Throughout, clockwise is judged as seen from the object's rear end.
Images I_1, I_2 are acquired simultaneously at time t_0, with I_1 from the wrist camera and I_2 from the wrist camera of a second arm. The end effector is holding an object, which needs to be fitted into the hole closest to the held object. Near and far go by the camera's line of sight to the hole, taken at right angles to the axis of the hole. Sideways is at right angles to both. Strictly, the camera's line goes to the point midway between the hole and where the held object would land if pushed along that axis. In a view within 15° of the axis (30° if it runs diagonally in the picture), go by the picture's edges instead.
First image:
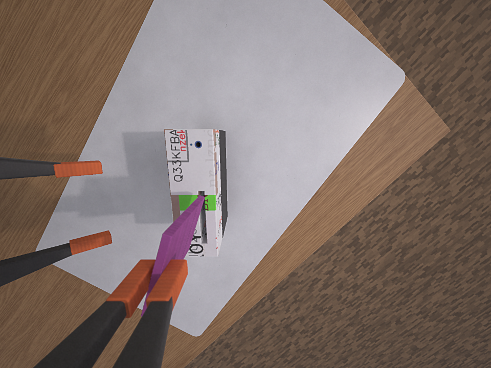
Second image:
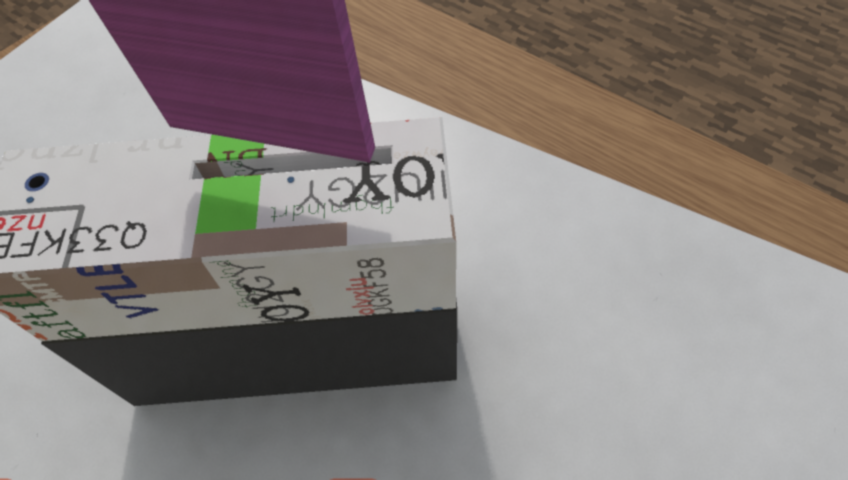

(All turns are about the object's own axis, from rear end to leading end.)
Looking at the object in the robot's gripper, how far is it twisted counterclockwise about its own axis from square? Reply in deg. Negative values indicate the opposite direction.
-19

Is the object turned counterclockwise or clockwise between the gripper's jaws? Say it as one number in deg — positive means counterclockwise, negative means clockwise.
-19
